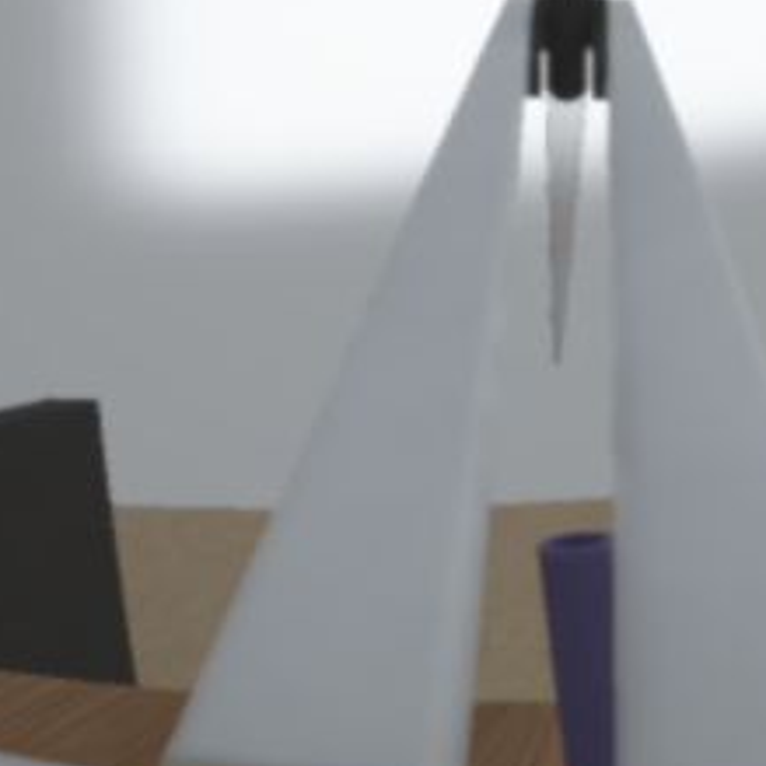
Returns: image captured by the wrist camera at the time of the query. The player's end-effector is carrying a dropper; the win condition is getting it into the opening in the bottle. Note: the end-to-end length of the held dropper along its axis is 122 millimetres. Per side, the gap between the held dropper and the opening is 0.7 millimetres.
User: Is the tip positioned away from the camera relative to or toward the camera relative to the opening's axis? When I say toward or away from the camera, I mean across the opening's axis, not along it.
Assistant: away
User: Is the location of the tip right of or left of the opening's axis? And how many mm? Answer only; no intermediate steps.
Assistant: 0.0 mm
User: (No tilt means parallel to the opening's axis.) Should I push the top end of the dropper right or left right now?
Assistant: Left
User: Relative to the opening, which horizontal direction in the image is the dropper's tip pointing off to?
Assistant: Left
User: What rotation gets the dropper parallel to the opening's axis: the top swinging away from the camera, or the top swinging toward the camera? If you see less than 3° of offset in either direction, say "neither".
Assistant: away
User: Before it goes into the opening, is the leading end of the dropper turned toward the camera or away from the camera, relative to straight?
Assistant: away
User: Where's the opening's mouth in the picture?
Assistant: [578, 540]
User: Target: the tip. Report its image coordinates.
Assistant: [556, 362]
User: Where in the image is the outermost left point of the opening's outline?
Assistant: [549, 543]
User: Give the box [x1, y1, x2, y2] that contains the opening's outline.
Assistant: [549, 533, 606, 548]
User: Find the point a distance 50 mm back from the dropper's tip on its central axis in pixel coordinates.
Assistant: [568, 45]
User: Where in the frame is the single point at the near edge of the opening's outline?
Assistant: [578, 547]
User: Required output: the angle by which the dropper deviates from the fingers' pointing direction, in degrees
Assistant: 90°
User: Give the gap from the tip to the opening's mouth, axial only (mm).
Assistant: 19.5 mm
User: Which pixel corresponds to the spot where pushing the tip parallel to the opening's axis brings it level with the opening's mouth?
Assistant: [572, 493]
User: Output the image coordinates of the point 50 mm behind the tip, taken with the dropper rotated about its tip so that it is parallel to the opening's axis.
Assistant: [518, 17]
